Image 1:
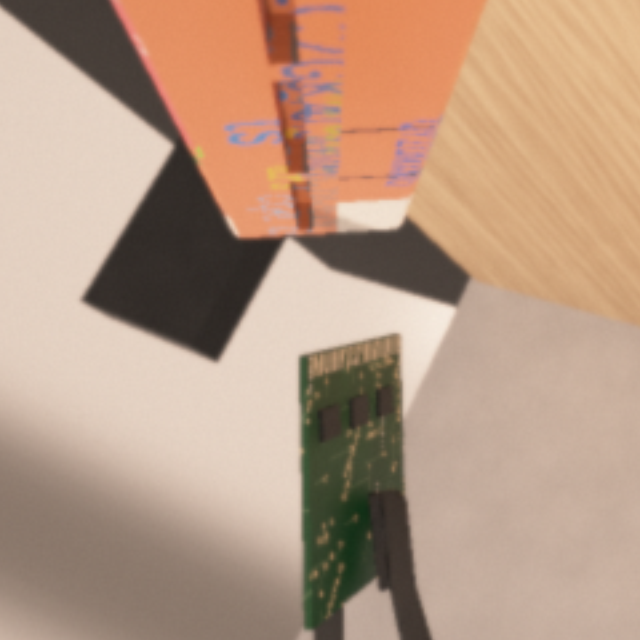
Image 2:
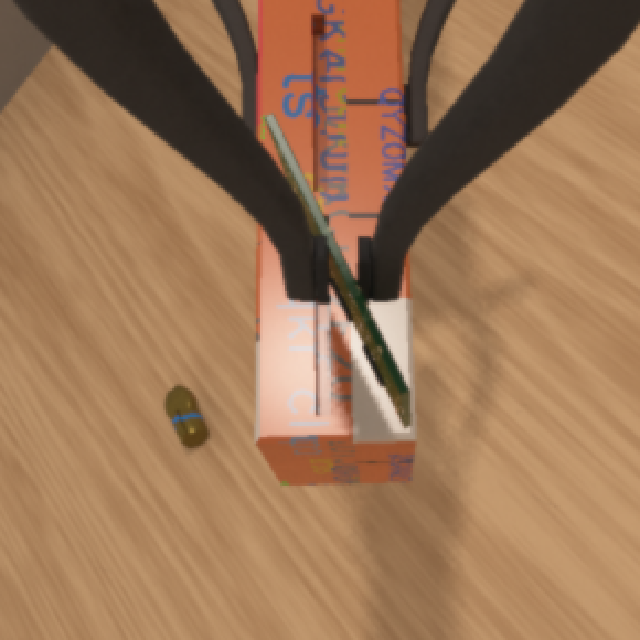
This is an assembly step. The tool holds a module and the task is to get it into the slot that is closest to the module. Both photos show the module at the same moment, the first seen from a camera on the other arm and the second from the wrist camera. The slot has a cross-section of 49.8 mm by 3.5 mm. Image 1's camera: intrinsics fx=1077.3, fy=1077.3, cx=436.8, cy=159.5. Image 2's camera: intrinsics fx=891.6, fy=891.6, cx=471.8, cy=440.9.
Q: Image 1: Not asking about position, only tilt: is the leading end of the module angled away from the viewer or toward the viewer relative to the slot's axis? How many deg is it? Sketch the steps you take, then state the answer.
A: If it were straight, the module would be seen about 87° from end-on
It's seen about 95° from end-on
Its rear end leans 95 - 87 = 8° away from the viewer, so its leading end points toward the viewer
Final answer: toward, 8°
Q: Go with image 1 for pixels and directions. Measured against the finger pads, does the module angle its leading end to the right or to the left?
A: right
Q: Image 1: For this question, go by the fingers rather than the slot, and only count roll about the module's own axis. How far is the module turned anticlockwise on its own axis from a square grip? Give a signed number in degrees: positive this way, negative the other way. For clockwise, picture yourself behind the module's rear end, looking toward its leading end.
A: 25
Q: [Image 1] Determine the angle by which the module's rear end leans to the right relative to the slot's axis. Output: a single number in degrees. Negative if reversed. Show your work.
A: Leading end at (355,342)
30 mm back along its center line: (358,500)
If it were straight, that would be at (364,503)
The difference has a component of 5.5 px to the left
At about 5.25 px/mm, that's 5.5 / 5.25 = 1.0 mm
Its rear end leans asin(1.0 / 30) = 2° that way, so its leading end points to the right
Final answer: -2
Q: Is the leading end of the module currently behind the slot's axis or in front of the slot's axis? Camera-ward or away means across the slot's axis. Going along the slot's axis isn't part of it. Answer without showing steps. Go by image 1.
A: behind
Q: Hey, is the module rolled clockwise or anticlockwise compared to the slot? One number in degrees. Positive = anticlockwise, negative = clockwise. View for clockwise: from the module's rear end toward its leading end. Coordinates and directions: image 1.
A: 24
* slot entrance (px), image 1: (302,208)
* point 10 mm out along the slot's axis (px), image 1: (305,261)
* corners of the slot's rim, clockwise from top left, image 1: (288,181), (309,180), (314,229), (297,230)
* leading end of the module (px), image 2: (356,322)
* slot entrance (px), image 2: (322,312)
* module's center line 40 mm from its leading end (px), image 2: (339,264)
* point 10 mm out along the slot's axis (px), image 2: (318,295)
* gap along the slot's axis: 25.0 mm
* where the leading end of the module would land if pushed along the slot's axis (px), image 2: (360,361)
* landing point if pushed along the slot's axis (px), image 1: (347,217)
